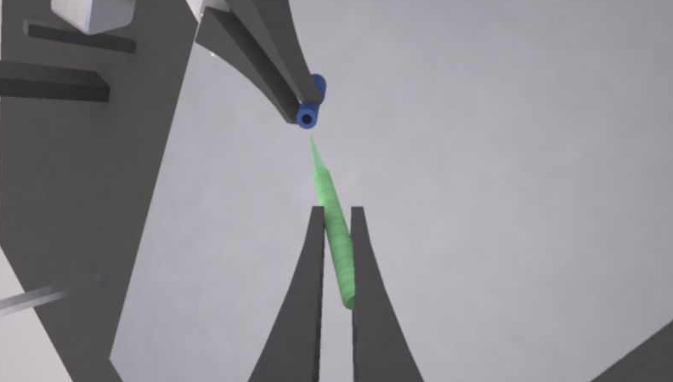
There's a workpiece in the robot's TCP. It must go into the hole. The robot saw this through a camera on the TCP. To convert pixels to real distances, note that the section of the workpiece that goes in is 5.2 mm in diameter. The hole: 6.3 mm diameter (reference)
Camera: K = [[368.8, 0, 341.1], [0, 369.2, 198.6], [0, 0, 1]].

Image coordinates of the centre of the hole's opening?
(306, 119)

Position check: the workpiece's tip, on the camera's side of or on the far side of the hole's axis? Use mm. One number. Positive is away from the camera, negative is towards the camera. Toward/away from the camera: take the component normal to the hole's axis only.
-1.1

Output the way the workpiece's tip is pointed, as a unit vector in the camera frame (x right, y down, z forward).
[-0.17, -0.49, 0.85]

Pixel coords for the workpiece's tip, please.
(310, 136)

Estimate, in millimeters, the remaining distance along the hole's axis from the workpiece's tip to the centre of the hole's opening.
29.6 mm

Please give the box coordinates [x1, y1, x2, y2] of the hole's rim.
[301, 114, 312, 124]

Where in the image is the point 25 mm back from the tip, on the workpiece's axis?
(316, 155)

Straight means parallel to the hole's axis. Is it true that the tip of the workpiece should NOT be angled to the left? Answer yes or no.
yes
